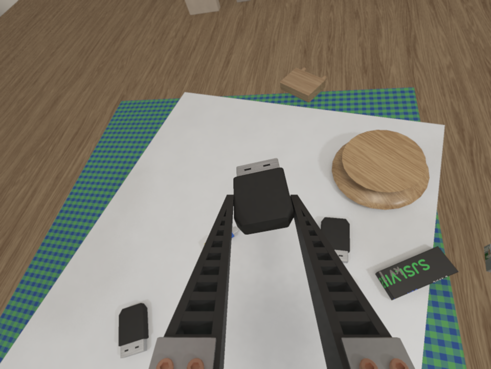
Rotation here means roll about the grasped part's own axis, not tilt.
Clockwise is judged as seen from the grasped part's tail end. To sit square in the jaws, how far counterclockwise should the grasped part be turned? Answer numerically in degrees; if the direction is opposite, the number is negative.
-14
